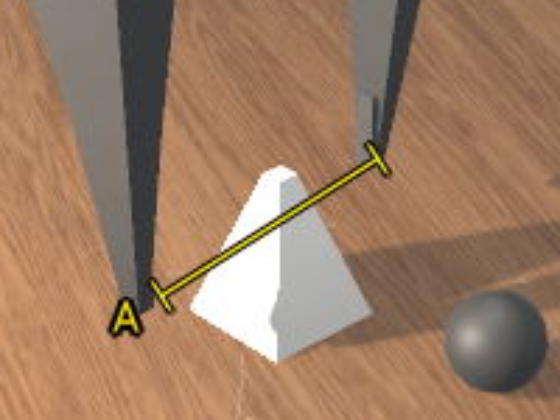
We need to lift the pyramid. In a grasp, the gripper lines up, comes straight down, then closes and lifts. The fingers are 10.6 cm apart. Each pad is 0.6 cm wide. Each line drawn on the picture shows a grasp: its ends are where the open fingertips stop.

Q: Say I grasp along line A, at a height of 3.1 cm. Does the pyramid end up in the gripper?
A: Yes
